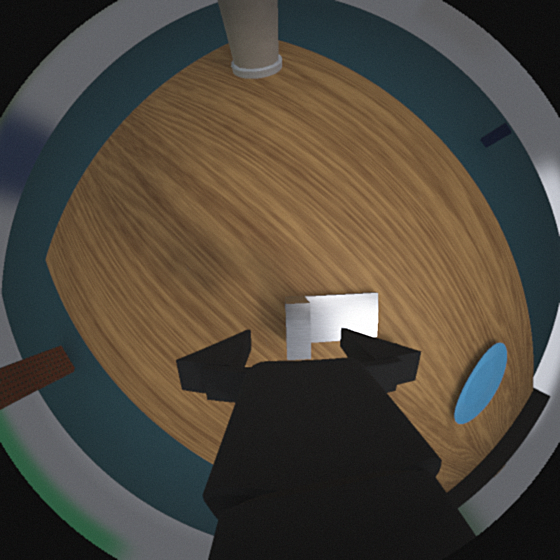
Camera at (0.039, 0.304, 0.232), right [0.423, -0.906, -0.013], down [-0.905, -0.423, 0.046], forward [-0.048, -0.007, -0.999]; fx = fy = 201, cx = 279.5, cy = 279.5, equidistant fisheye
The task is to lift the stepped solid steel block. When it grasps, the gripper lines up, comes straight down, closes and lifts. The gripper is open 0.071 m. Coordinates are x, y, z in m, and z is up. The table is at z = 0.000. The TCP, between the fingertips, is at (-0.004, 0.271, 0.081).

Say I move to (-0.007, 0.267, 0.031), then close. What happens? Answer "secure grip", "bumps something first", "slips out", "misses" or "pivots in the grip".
secure grip

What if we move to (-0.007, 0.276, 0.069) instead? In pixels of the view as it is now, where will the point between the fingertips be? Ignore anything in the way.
(288, 334)

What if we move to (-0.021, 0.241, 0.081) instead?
(320, 368)

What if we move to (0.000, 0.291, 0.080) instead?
(276, 323)

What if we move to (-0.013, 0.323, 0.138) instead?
(206, 345)
